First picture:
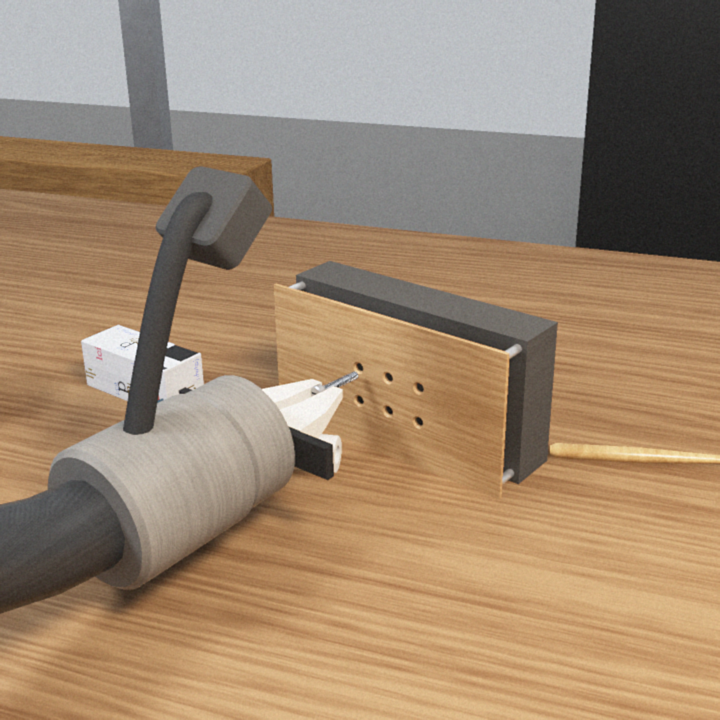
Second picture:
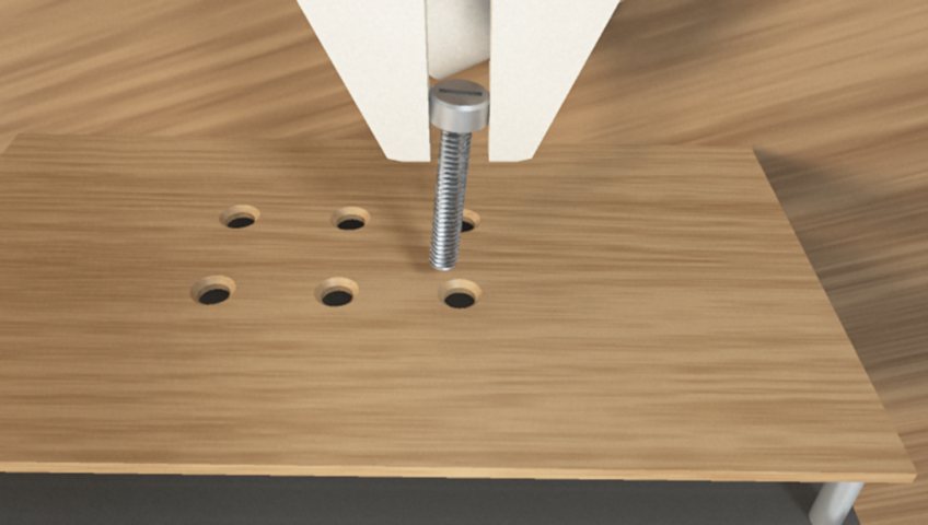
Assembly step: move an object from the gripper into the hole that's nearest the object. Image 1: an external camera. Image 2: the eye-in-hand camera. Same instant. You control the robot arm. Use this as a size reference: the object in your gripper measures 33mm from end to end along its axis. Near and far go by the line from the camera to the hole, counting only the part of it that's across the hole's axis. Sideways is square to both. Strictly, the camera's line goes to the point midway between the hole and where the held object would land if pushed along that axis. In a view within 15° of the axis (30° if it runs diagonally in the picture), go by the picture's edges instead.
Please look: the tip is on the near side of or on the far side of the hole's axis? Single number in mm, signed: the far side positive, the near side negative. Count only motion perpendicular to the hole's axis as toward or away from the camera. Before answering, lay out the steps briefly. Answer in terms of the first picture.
The first picture: tip at (355,374), hole at (358,368)
The second picture: tip at (443,262), hole at (459,293)
Let g be the gap along the axis, d the offset away from the first picture's camera, and s the offset downward in the first picture
s ≈ 2.8 mm
In the first picture it looks 3.3 mm out along the axis: 0.72 g + 0.7 d = 3.3
In the second picture it looks -3.0 mm across the axis (right is positive): 0.79 d - 0.61 s = -3.0
Solving: g = 6.2 mm, d = -1.6 mm
Final answer: -1.6

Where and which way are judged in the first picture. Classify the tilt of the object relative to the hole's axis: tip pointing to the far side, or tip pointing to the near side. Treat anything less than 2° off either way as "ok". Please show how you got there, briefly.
Tip at (355,374)
30 mm back along its center line: (319,392)
If it were straight, that would be at (322,393)
The difference has a component of 2.2 px to the far side
At about 1.17 px/mm, that's 2.2 / 1.17 = 1.9 mm
Its tail end leans asin(1.9 / 30) = 4° that way, so its tip points to the near side
Final answer: Near side

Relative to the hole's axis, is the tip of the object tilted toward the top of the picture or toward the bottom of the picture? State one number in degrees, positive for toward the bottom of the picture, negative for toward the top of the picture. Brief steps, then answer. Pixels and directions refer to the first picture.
Tip at (355,374)
30 mm back along its center line: (319,392)
If it were straight, that would be at (322,393)
The difference has a component of 2.4 px toward the top of the picture
At about 1.76 px/mm, that's 2.4 / 1.76 = 1.4 mm
Its tail end leans asin(1.4 / 30) = 3° that way, so its tip points toward the bottom of the picture
Final answer: +3
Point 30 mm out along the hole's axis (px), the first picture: (325,386)
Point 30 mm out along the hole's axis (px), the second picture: (462,149)
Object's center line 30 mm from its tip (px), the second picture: (458,110)
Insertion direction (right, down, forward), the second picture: [-0.02, 0.77, 0.64]
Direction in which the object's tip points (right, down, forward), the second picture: [-0.10, 0.77, 0.63]
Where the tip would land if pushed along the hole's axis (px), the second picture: (442,288)
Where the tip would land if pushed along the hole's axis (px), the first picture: (362,371)
